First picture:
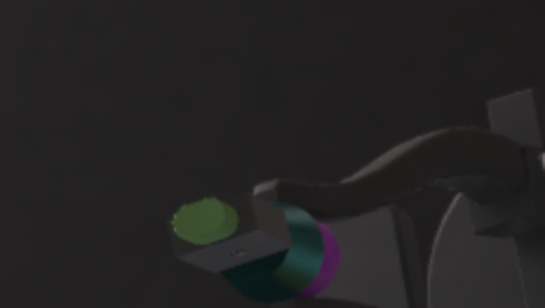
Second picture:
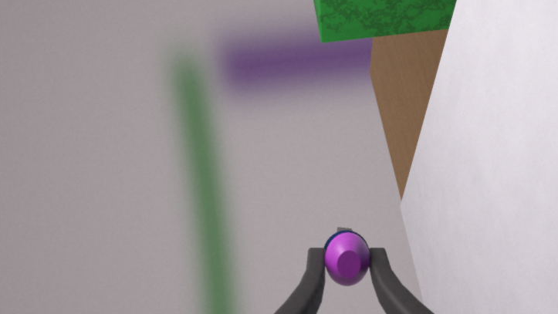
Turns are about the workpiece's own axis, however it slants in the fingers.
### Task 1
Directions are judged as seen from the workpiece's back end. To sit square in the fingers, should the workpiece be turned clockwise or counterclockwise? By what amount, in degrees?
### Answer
Counterclockwise, 6 degrees
